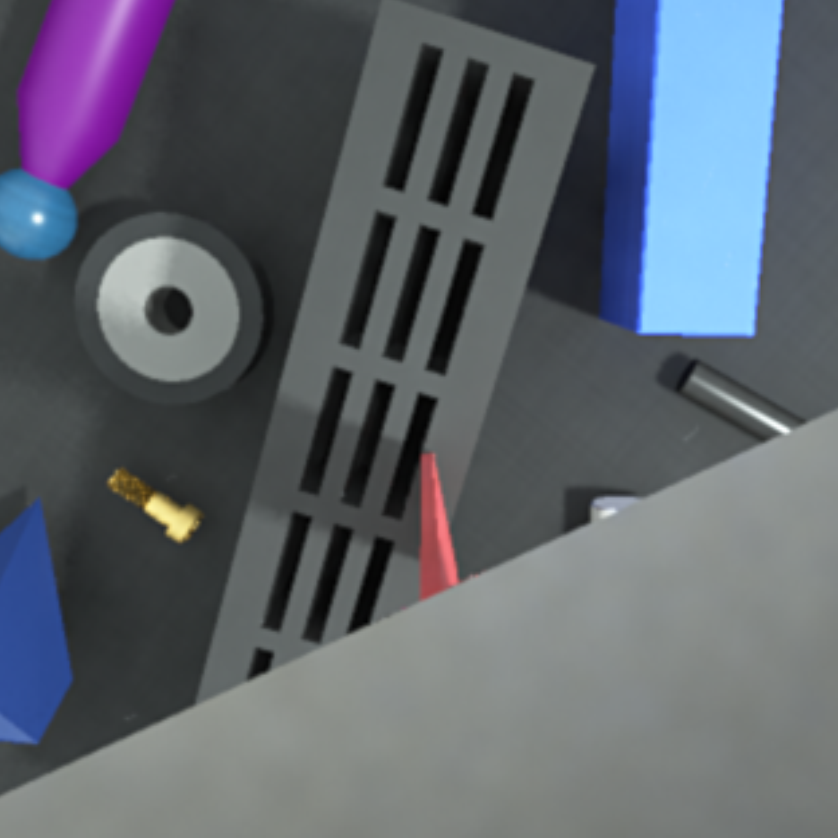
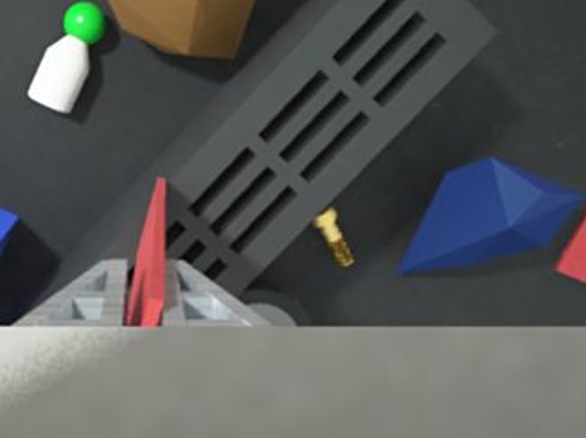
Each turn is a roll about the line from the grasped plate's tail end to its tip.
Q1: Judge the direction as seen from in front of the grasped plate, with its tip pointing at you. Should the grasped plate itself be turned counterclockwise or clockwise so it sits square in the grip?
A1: Clockwise

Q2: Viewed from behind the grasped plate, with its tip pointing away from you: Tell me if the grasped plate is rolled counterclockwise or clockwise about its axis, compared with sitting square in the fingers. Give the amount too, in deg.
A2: 14.7° clockwise
